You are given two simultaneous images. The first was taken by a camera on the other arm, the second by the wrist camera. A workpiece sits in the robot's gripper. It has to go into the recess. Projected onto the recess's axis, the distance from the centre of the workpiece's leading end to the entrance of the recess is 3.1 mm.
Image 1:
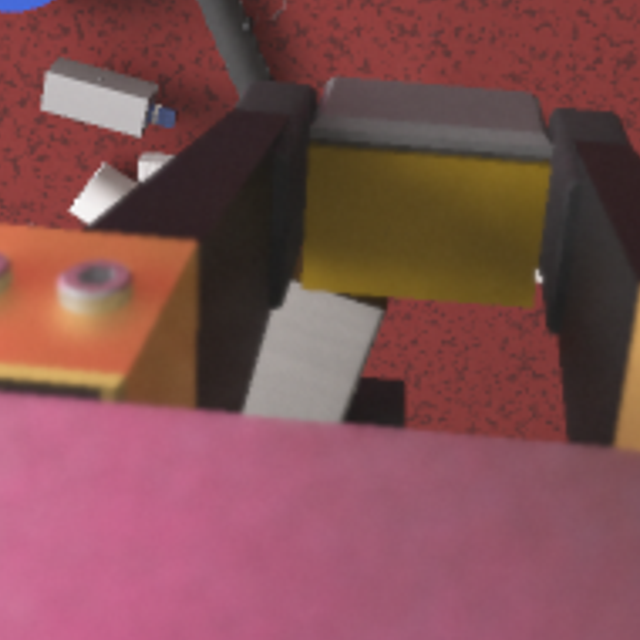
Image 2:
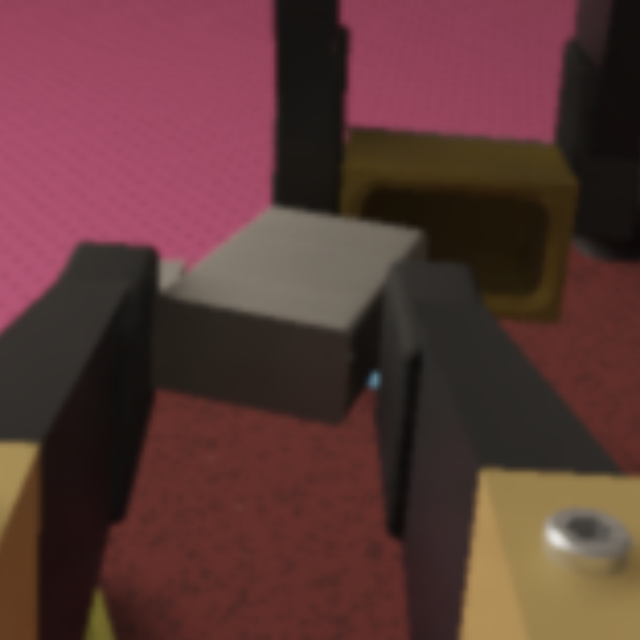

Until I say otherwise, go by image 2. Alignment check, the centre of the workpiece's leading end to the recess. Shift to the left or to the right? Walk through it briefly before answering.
Tip at (342, 258), recess at (453, 246)
Gap along the axis ≈ 3.1 mm
Pushed straight in, it lands at (343, 250)
Its miss has a component of 109.9 px to the left
Scale that way ≈ 7.43 px/mm
Offset = 109.9 / 7.43 = 14.8 mm
Answer: right
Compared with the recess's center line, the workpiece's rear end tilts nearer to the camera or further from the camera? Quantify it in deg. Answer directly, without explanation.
3 degrees nearer
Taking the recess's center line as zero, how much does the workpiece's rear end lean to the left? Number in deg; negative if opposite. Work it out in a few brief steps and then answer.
Tip at (342, 258)
30 mm back along its center line: (266, 339)
If it were straight, that would be at (336, 351)
The difference has a component of 69.2 px to the left
At about 9.09 px/mm, that's 69.2 / 9.09 = 7.6 mm
Its rear end leans asin(7.6 / 30) = 15° that way, so its tip points to the right
Answer: 15
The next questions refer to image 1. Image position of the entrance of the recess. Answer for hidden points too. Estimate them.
(419, 264)
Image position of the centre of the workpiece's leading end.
(317, 269)
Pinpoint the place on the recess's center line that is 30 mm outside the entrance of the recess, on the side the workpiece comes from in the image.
(403, 442)
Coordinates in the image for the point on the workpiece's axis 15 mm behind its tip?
(286, 355)
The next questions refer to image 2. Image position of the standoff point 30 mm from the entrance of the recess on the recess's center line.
(469, 336)
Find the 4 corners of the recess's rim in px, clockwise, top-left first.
(363, 189), (554, 204), (541, 303), (355, 287)
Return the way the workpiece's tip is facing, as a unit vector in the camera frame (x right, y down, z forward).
[0.29, -0.23, 0.93]
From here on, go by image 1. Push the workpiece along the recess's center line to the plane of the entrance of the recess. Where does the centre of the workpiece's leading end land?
(318, 250)
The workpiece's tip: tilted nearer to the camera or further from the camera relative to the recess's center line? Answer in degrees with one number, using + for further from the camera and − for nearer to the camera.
0
